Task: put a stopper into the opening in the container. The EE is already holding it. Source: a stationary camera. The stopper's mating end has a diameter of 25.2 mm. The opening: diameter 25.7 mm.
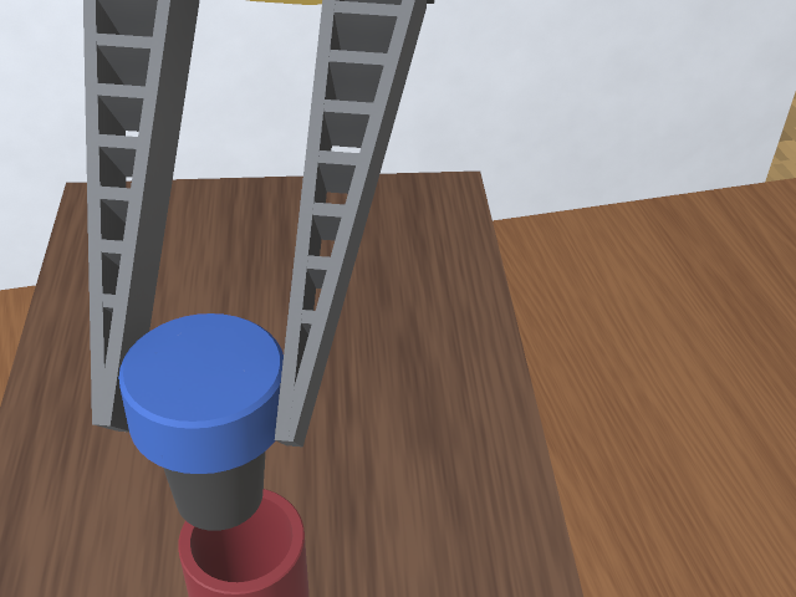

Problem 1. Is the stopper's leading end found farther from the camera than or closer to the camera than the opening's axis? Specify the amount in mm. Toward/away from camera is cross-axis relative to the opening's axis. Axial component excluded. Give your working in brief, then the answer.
Leading end at (219, 495), opening at (241, 537)
Gap along the axis ≈ 14.9 mm
Pushed straight in, it lands at (225, 530)
Its miss has a component of 10.1 px farther from the camera
Scale that way ≈ 3.3 px/mm
Offset = 10.1 / 3.3 = 3.1 mm
So: farther, 3.1 mm
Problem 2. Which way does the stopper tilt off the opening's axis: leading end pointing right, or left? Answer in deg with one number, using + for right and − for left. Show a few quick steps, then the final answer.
Leading end at (219, 495)
30 mm back along its center line: (208, 410)
If it were straight, that would be at (206, 414)
The difference has a component of 3.1 px right
At about 4.56 px/mm, that's 3.1 / 4.56 = 0.7 mm
Its rear end leans asin(0.7 / 30) = 1° that way, so its leading end points left
So: -1
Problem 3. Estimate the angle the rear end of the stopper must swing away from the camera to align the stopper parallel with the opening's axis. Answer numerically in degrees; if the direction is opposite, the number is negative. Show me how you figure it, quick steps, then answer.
If it were straight, the stopper would be seen about 37° from end-on
It's seen about 39° from end-on
Its rear end leans 39 - 37 = 2° farther from the camera, so its leading end points closer to the camera
So: -2
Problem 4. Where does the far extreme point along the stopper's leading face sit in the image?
(214, 462)
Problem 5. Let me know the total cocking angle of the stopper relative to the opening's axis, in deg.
2°
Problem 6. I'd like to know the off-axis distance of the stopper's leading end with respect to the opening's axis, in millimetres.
4.8 mm
